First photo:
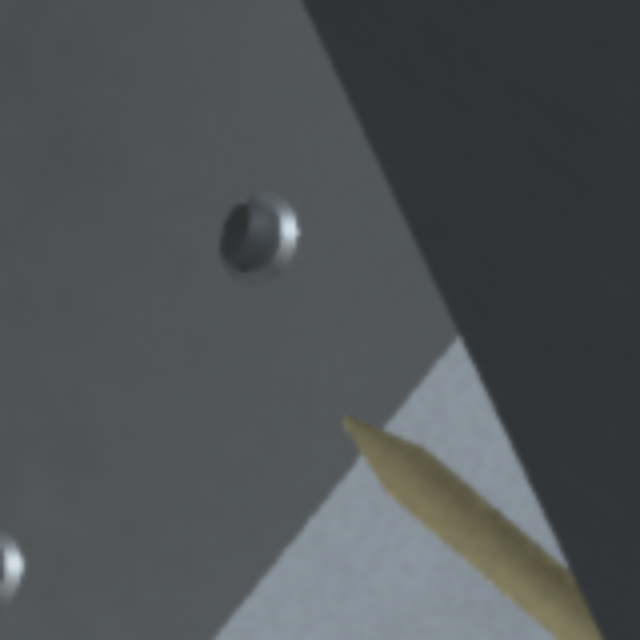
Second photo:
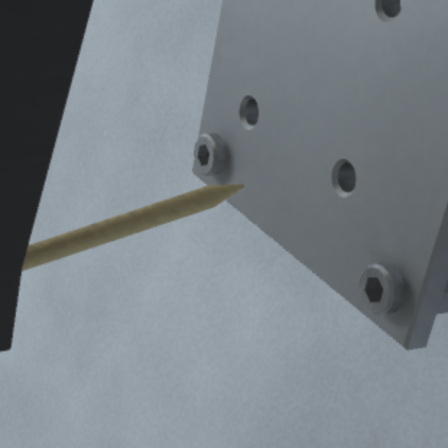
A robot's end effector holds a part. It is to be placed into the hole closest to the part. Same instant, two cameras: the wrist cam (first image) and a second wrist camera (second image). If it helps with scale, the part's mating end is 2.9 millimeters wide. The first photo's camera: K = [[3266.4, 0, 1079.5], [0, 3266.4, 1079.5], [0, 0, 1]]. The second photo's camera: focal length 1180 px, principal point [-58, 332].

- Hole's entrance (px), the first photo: [259, 239]
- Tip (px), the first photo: [345, 419]
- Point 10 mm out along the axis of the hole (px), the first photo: [388, 294]
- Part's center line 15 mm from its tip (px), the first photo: [559, 601]
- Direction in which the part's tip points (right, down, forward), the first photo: [-0.74, -0.63, 0.25]
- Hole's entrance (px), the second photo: [343, 178]
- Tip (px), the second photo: [243, 185]
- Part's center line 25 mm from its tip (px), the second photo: [56, 248]
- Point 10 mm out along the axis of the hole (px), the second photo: [274, 185]
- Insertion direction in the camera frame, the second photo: [0.94, -0.13, 0.30]
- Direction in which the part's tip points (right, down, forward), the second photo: [0.95, -0.32, 0.01]
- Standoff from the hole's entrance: 10.2 mm
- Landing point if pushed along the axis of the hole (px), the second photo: [312, 178]
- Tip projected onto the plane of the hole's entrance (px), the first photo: [215, 358]
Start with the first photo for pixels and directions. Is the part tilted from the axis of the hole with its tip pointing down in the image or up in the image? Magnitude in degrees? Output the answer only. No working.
Up, 14°
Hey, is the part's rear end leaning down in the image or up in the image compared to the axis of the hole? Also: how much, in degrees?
Down, 14°
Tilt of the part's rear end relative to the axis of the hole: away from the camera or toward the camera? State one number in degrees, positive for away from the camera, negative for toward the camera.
+14
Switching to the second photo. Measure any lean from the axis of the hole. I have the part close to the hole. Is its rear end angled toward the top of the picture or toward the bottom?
Bottom
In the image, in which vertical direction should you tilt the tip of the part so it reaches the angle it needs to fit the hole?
Down
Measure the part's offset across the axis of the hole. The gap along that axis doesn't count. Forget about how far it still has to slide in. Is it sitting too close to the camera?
No
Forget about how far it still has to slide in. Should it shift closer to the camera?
Yes
